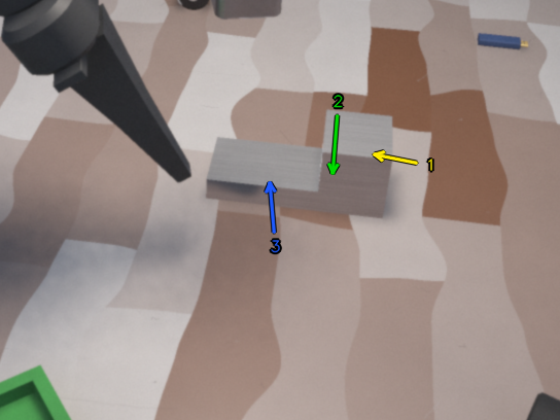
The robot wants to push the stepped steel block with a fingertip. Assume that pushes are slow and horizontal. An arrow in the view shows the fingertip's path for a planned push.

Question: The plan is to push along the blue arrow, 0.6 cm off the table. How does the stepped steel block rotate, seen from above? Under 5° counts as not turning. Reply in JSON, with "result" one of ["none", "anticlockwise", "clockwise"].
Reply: {"result": "clockwise"}
